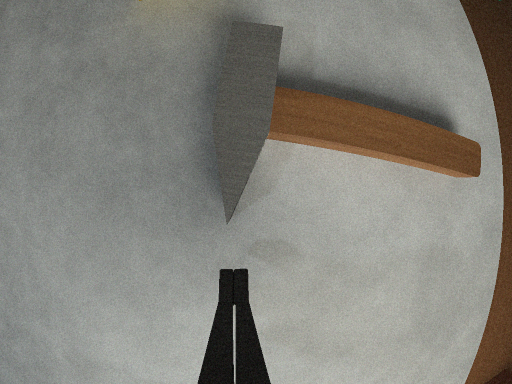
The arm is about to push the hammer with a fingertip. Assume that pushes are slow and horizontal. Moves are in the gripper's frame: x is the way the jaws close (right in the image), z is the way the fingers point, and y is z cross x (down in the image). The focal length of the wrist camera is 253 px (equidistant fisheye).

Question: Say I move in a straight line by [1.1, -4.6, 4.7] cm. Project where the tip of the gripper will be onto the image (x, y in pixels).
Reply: [250, 144]

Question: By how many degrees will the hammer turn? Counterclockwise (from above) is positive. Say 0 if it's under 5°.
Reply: -6

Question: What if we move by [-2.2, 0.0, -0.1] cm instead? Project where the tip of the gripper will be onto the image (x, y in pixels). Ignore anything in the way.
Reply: [192, 273]
